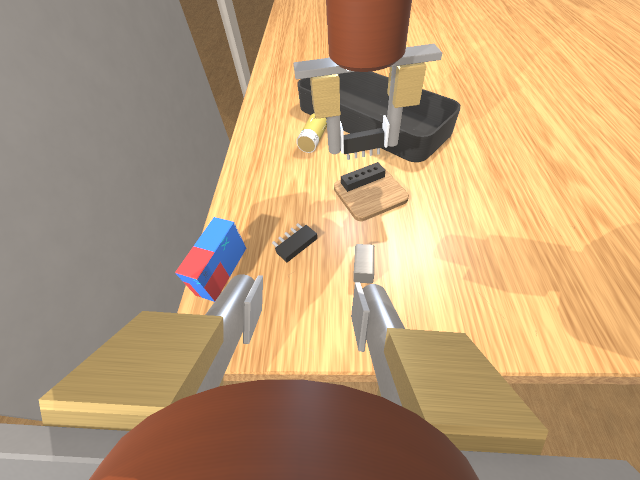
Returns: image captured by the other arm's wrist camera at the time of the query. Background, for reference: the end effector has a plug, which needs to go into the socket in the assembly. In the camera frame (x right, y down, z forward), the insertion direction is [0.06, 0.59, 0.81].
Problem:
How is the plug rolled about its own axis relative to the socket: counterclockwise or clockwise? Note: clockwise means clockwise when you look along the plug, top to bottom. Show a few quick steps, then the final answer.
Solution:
Across its bottom, its midline runs from (347, 159) to (380, 153)
Matched to the socket, that would run from (348, 162) to (377, 150)
So it's rolled about 19° clockwise
Answer: clockwise
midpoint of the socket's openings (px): (363, 173)
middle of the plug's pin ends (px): (363, 156)
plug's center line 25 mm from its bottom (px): (362, 135)
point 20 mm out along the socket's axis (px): (364, 158)
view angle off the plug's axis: 55°
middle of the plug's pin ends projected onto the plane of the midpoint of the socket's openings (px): (362, 172)
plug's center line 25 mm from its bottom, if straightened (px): (364, 135)
